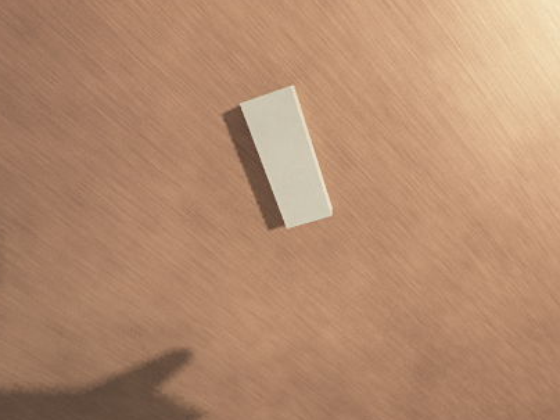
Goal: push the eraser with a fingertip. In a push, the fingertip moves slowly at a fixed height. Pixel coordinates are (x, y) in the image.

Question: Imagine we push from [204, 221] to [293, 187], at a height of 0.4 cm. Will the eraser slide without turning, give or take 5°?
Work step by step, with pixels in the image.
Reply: In the image, it goes mostly right.
The center of mass is at [290, 160].
The push's line passes below the center of mass.
Pushing right, below the center of mass, turns it counterclockwise.
Answer: No
